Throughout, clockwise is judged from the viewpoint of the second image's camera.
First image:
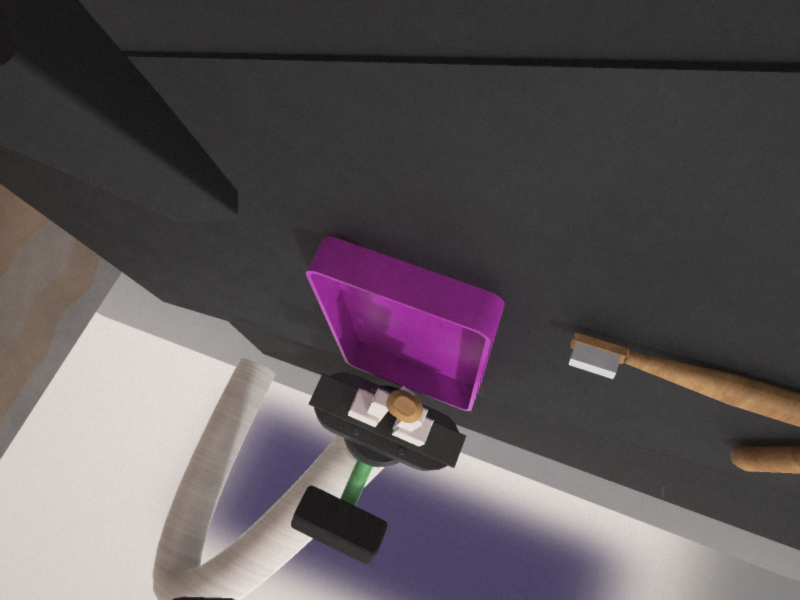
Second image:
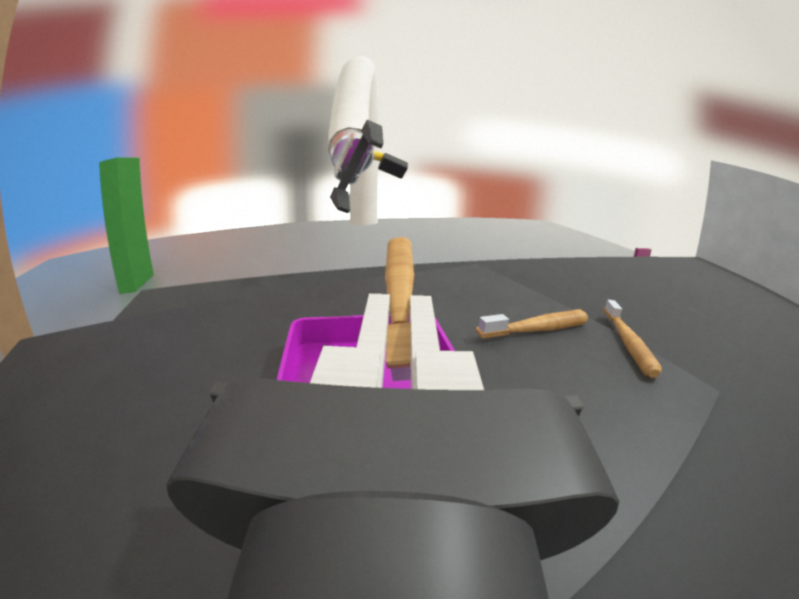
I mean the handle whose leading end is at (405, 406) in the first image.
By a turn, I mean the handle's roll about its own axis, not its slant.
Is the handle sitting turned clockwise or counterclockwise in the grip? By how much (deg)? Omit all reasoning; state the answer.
9 deg counterclockwise
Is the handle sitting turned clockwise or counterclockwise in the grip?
Counterclockwise
